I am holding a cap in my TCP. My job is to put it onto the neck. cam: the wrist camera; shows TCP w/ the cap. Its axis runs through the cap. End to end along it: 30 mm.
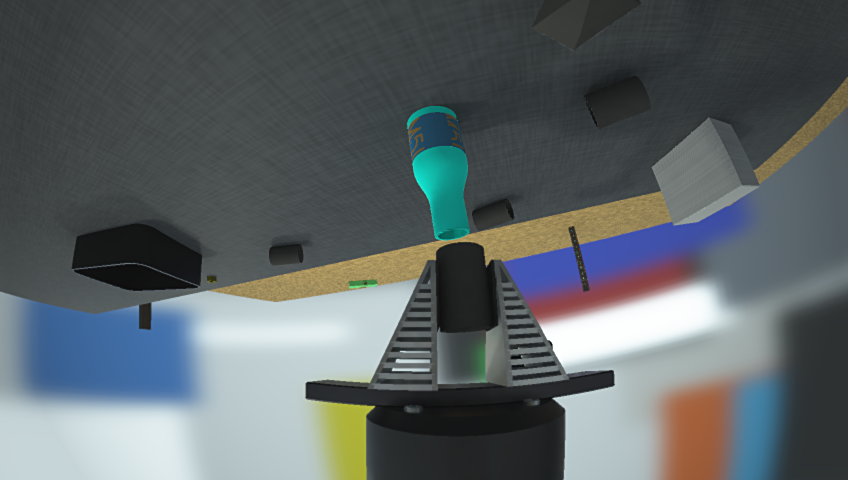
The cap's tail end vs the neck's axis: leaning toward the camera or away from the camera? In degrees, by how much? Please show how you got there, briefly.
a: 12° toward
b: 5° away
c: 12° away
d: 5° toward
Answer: If it were straight, the cap would be seen about 75° from end-on
It's seen about 70° from end-on
Its tail end leans 75 - 70 = 5° toward the camera, so its leading end points away from the camera
=> d
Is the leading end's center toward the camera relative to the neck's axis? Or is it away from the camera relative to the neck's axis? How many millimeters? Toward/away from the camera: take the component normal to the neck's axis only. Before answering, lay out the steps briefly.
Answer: Leading end at (459, 250), neck at (452, 234)
Gap along the axis ≈ 8.2 mm
Pushed straight on, it lands at (456, 230)
Its miss has a component of 3.5 px toward the camera
Scale that way ≈ 0.81 px/mm
Offset = 3.5 / 0.81 = 4.3 mm
=> toward, 4.3 mm
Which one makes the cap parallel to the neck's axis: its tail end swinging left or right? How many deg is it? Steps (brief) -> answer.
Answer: Leading end at (459, 250)
20 mm back along its center line: (464, 303)
If it were straight, that would be at (468, 303)
The difference has a component of 4.4 px left
At about 2.79 px/mm, that's 4.4 / 2.79 = 1.6 mm
Its tail end leans asin(1.6 / 20) = 5° that way, so its leading end points right
=> right, 5°
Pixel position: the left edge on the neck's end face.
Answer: (435, 237)
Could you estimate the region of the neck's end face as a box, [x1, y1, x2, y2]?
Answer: [434, 228, 469, 240]
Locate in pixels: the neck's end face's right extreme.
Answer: (470, 231)
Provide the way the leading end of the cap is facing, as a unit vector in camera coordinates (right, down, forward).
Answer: [-0.04, -0.92, 0.39]
